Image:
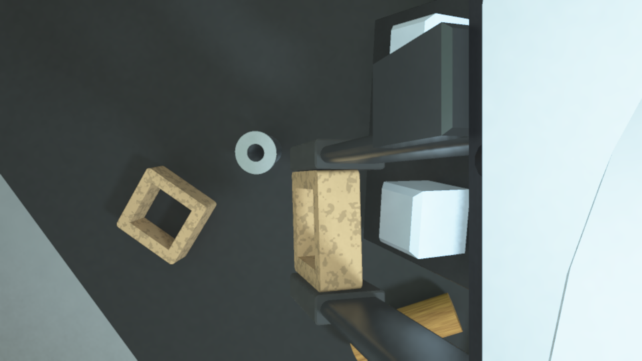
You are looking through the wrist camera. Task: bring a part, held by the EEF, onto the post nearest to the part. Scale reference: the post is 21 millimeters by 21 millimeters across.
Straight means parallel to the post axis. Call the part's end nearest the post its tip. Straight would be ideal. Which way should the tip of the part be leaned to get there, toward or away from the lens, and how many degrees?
Away from the lens, 10.2°
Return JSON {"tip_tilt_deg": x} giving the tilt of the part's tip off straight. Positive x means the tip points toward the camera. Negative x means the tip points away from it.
{"tip_tilt_deg": 10.2}
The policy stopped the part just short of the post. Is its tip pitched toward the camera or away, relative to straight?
Its tip is pitched toward the camera.
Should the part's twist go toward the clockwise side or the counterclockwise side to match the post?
clockwise
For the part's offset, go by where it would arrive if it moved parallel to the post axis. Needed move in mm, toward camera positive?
11.3 mm
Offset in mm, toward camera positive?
-11.3 mm
